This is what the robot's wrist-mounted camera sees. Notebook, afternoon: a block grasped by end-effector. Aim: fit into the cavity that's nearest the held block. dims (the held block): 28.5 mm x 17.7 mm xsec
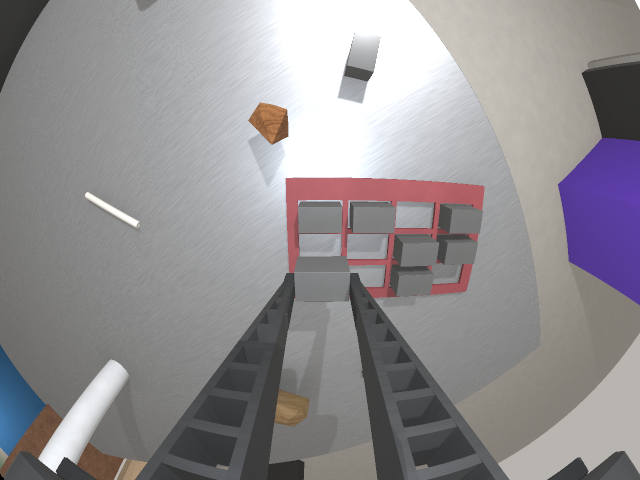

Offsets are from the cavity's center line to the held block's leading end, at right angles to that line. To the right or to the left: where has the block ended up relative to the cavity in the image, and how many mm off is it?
To the right, 1.2 mm
